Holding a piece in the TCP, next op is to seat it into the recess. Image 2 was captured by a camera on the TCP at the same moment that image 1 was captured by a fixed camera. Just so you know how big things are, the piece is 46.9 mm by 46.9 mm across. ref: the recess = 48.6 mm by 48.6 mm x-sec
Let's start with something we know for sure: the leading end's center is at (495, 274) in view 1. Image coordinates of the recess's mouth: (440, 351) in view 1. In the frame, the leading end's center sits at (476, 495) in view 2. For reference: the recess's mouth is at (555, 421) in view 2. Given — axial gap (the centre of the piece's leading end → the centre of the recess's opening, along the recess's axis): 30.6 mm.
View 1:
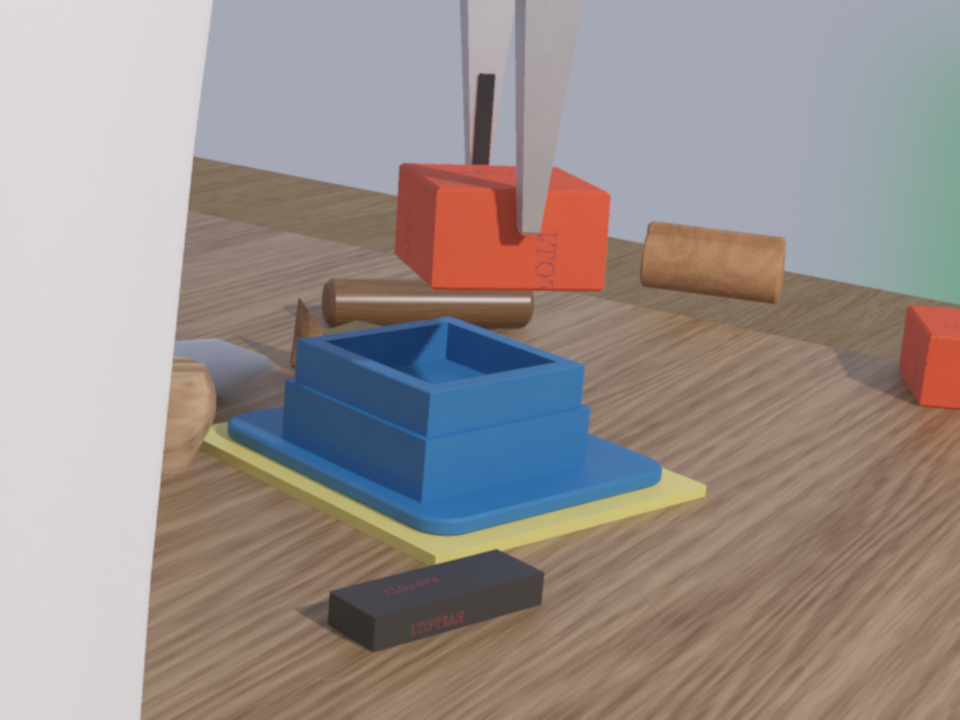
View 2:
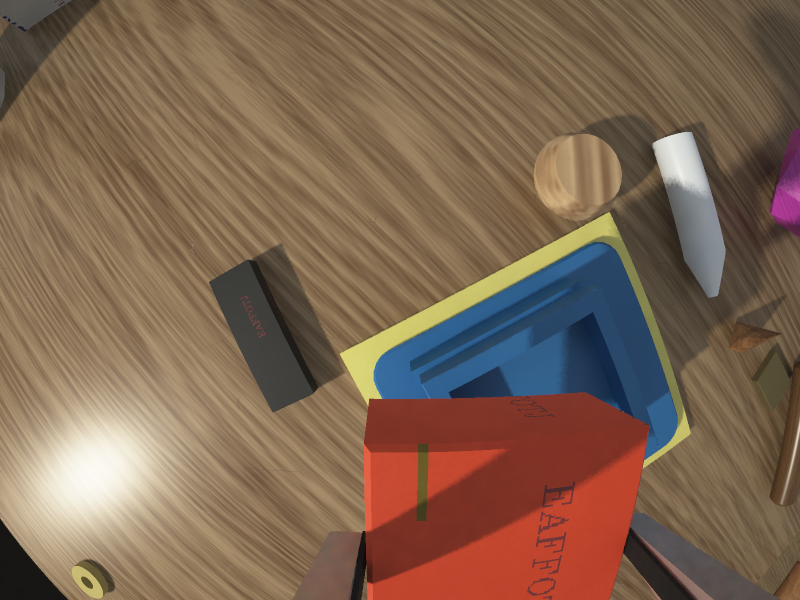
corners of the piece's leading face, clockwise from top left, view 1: (398, 257), (550, 259), (598, 291), (434, 290)
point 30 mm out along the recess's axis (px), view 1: (448, 251)
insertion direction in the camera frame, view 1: [-0.08, 0.96, 0.27]
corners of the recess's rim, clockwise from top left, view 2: (448, 392), (593, 312), (642, 442), (514, 518)
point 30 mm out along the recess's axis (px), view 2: (598, 460)
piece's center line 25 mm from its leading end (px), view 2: (506, 560)
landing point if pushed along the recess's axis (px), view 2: (459, 445)
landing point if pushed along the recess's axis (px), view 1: (486, 380)
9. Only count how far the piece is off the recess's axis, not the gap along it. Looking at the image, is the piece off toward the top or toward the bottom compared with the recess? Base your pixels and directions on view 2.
It's off toward the bottom of the image.
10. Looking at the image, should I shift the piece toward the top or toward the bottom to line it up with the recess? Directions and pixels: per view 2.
Shift it toward the top of the image.
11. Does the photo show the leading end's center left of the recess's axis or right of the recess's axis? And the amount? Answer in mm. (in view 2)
left, 29.2 mm
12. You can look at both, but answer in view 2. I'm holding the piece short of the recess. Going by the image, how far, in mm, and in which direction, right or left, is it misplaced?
29.2 mm, left
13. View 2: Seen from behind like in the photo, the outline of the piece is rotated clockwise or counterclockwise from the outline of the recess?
clockwise
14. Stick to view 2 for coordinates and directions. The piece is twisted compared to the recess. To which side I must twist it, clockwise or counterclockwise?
Counterclockwise
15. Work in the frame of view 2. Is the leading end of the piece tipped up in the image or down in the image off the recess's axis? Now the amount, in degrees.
down, 0.4°
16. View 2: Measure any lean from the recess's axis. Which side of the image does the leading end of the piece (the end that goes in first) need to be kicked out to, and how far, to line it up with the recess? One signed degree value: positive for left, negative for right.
-2.6°
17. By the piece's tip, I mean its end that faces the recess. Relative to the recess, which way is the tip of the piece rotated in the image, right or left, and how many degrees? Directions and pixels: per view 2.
Left, 2.6 degrees
